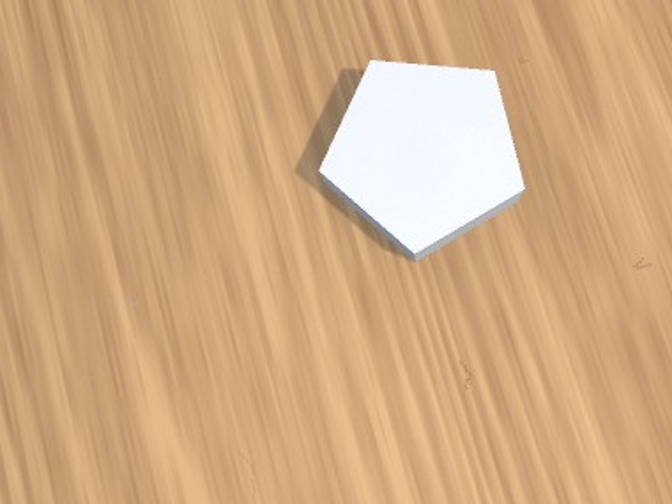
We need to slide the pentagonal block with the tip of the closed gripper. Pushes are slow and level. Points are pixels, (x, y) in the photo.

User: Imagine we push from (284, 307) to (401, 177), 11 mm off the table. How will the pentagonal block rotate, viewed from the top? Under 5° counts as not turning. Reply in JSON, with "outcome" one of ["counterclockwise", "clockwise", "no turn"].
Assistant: {"outcome": "no turn"}
